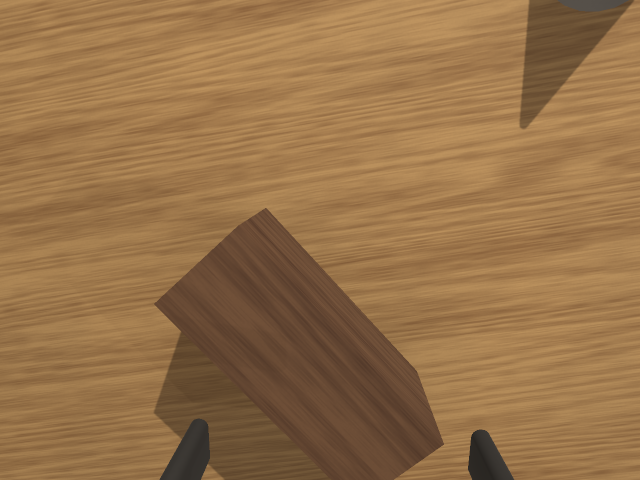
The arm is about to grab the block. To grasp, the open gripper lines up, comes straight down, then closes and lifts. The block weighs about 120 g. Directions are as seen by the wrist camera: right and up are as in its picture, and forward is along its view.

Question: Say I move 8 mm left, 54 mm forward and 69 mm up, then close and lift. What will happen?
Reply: A finger catches its edge, and pushes it aside.

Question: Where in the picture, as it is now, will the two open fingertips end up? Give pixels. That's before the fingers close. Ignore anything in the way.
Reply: (230, 196) and (395, 198)

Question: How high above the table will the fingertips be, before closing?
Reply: 12 mm

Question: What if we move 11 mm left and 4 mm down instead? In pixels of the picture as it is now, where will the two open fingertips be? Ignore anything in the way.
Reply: (168, 455) and (424, 466)

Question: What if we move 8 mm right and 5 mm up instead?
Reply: (240, 419) and (498, 429)
